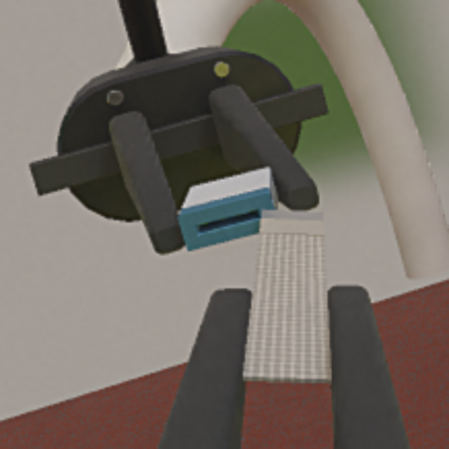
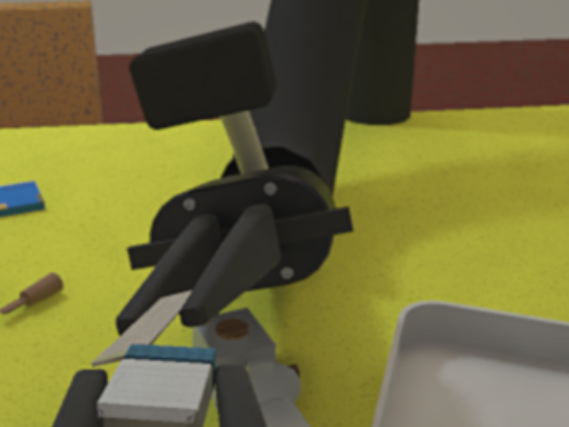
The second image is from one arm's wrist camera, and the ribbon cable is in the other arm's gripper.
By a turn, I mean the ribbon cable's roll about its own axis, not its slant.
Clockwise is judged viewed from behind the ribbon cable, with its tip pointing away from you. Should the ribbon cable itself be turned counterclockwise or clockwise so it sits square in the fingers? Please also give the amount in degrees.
4° counterclockwise
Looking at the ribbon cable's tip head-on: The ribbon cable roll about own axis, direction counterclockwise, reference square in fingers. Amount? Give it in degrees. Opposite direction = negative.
4
